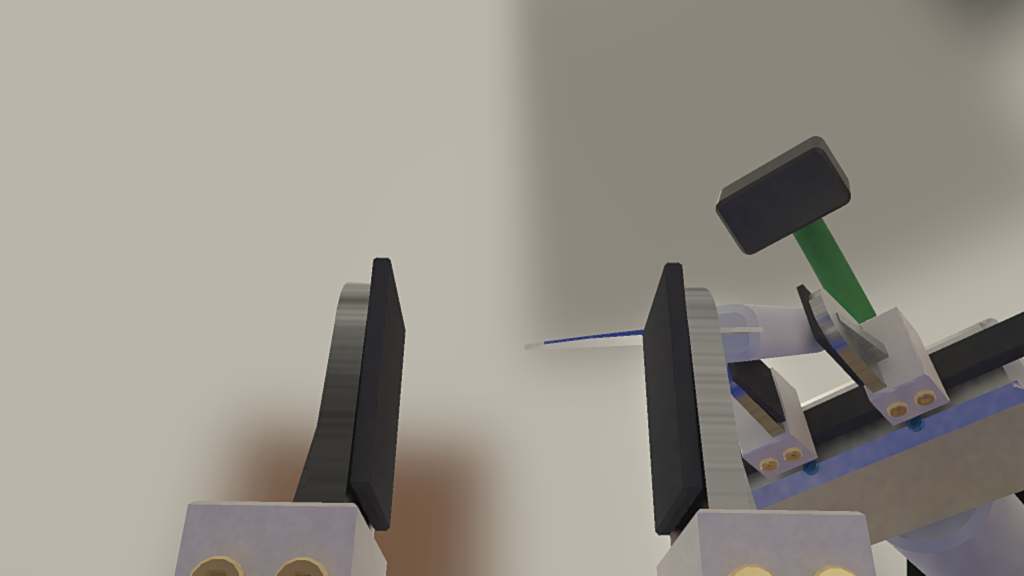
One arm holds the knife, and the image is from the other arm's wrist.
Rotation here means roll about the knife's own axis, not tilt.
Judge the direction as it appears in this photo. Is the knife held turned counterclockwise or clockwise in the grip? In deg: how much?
clockwise, 20.1°
